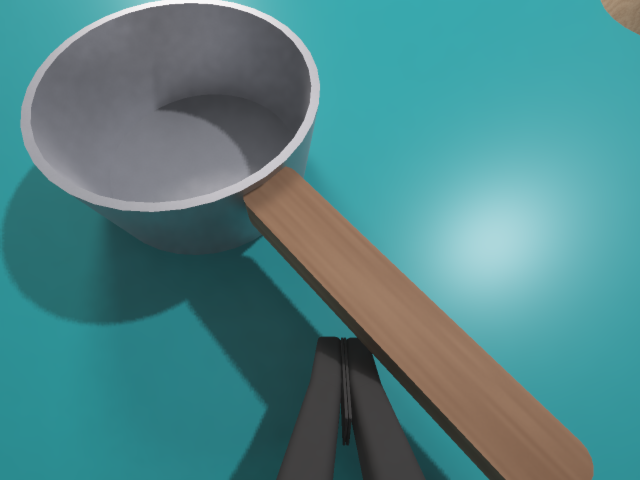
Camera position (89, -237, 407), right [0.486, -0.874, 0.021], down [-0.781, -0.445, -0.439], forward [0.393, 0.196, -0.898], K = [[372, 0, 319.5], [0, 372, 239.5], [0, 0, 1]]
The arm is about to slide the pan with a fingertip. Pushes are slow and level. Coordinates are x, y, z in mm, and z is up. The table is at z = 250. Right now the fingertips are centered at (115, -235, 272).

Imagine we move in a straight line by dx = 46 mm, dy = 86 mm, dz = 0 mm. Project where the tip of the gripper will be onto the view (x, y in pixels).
(218, 160)

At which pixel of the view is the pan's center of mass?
(210, 153)

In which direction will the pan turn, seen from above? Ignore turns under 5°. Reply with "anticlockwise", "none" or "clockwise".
none

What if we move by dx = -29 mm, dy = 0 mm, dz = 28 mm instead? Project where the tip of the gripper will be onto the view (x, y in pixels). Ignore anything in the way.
(298, 430)

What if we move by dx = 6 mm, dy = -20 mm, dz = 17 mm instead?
(413, 356)

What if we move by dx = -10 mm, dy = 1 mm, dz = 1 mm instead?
(326, 375)
